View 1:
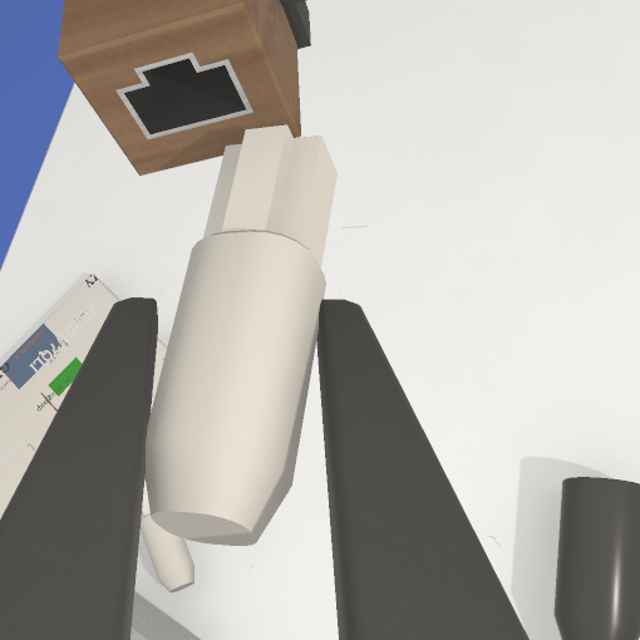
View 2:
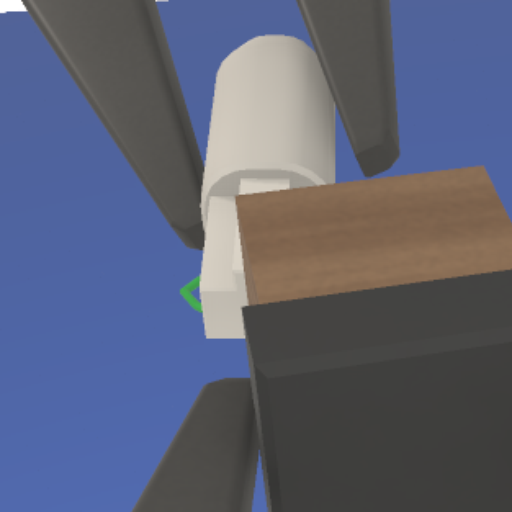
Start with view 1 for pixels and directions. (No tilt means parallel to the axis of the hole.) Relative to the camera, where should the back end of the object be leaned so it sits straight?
Toward the camera

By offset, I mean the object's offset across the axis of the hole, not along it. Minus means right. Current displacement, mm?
-11.1 mm

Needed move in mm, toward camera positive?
3.7 mm

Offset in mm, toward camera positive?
-3.7 mm

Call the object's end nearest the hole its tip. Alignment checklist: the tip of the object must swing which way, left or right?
left
